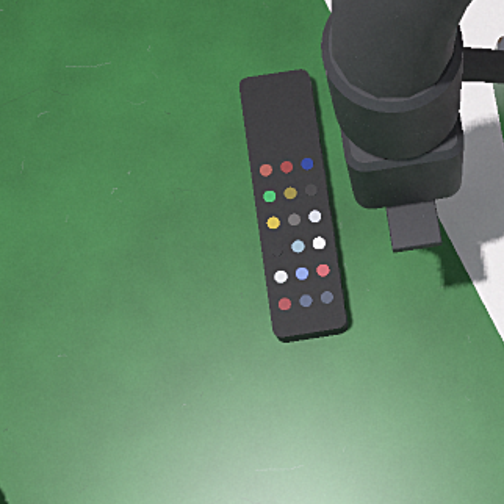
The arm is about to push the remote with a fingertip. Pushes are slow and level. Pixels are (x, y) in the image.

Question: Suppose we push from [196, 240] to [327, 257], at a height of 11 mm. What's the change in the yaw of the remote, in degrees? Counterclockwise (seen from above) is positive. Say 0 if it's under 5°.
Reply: 27
